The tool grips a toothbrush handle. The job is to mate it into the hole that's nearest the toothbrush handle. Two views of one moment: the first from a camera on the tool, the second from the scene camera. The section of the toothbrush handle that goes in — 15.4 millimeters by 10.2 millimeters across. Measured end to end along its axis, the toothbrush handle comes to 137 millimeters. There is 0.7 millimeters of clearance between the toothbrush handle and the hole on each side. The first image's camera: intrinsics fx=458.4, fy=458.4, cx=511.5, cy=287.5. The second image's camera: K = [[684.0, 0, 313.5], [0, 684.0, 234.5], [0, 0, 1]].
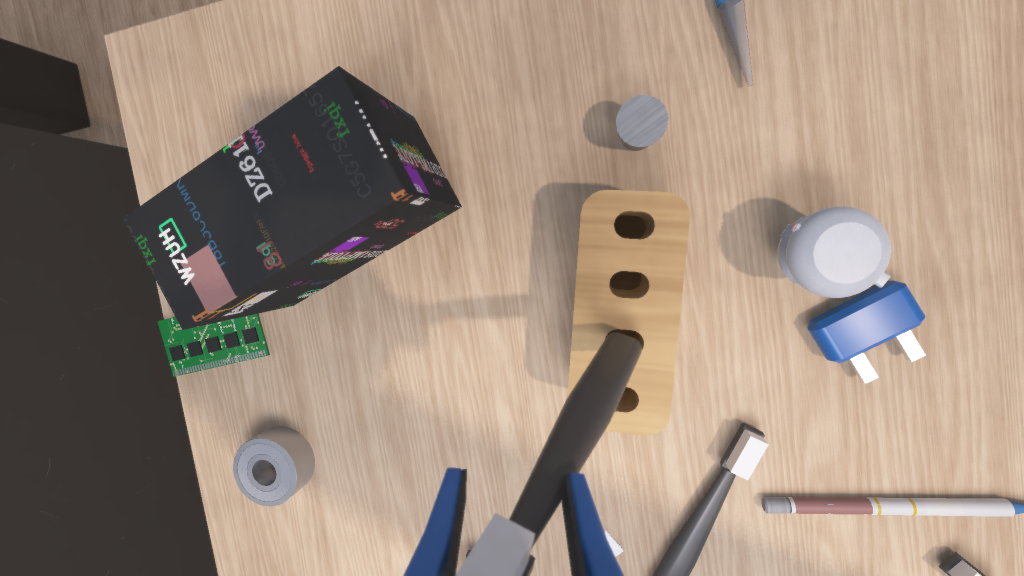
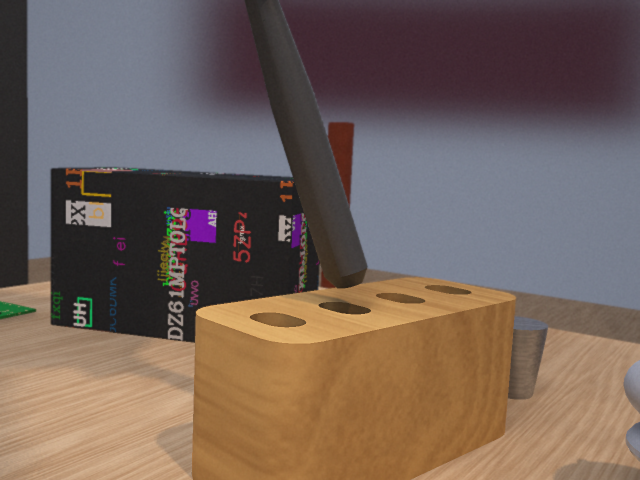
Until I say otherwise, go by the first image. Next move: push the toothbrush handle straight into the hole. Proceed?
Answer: No. Tilt the toothbrush handle's tail end 15.5 deg to the right and 12.4 deg toward the top of the picture, pivoting on its leading end. Twist it 10.8 deg anticlockwise, as seen from its tail end. Move the toothbrush handle 1.8 mm toward the bottom of the picture. Then slide it straight in.
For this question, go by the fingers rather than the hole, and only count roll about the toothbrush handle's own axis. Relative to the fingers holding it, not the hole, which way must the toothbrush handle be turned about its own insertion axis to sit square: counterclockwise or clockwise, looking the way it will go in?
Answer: Counterclockwise
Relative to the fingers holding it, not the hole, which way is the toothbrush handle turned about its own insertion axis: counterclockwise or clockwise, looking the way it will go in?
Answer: Clockwise
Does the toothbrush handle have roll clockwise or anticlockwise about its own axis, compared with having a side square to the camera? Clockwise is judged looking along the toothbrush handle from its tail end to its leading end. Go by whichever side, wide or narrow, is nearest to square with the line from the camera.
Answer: Anticlockwise
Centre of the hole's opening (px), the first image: (624, 342)
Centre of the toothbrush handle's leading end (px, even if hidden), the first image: (625, 342)
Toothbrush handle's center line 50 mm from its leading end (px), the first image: (591, 403)
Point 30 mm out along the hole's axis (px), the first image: (629, 360)
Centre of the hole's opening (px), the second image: (344, 307)
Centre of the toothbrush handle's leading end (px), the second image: (349, 284)
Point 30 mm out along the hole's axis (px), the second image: (349, 205)
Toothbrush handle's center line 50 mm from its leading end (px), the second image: (298, 120)
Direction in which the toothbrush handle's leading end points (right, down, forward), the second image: [0.30, 0.95, 0.09]
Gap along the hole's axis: 6.6 mm
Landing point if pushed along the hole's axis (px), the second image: (348, 307)
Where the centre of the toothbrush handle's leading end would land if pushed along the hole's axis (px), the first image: (624, 338)
